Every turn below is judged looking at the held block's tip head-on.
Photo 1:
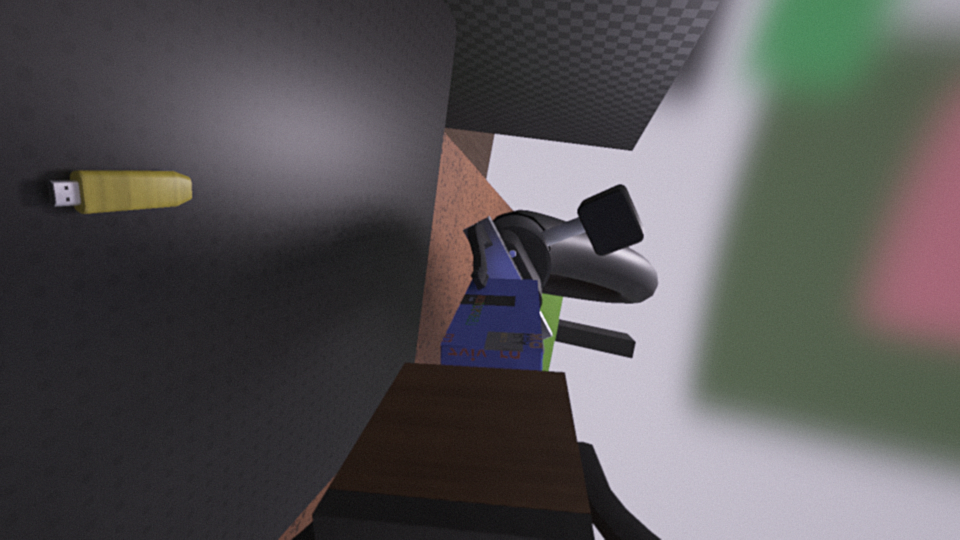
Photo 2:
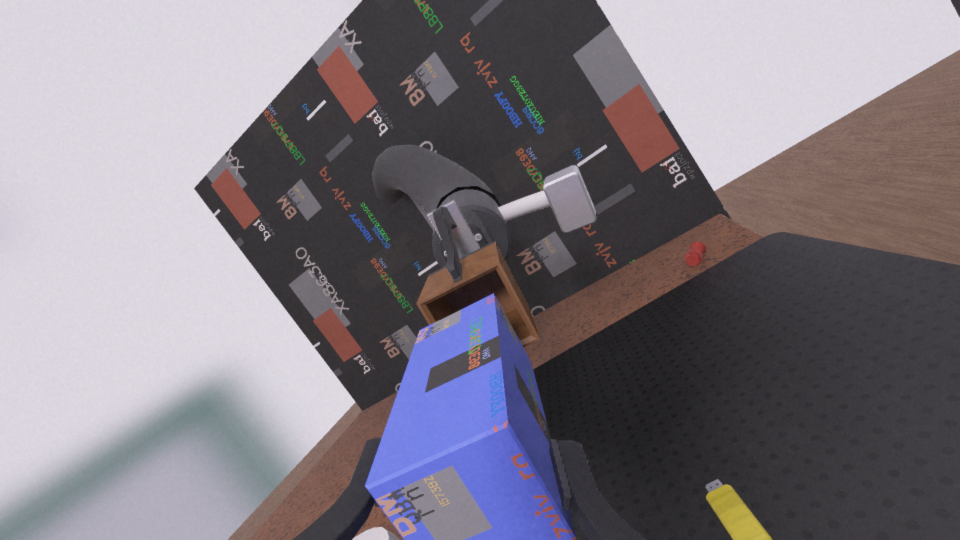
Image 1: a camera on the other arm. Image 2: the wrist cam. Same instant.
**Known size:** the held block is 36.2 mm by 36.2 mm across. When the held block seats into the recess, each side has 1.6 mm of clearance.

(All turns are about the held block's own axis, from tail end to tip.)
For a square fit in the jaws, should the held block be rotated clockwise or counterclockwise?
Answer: Counterclockwise
